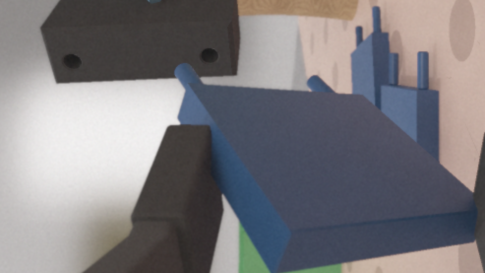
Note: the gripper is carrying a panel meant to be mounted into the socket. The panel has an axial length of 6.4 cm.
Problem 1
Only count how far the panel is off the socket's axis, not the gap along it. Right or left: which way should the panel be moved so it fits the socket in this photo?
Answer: left
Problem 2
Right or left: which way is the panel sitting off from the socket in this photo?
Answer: right
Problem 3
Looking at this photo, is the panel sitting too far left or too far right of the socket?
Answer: It's sitting too far right.
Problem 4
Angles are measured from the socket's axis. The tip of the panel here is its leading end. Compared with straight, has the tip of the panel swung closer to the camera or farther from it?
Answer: farther
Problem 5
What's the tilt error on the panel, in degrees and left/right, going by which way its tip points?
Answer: 25° left
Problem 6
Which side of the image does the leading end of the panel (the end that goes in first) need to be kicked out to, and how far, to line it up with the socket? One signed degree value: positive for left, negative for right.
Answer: -25°
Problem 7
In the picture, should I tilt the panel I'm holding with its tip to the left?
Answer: No
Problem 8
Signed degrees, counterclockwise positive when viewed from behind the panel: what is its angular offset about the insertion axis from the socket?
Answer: -24
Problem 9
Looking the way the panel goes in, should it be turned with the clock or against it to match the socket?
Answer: Against it
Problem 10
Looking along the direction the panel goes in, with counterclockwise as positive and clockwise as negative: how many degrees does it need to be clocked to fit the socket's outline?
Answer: 24°
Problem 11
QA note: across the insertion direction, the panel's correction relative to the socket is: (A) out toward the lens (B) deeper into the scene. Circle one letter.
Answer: B
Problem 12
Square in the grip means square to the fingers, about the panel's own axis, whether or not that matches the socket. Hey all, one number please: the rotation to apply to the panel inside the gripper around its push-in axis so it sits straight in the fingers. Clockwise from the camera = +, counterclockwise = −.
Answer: -24°
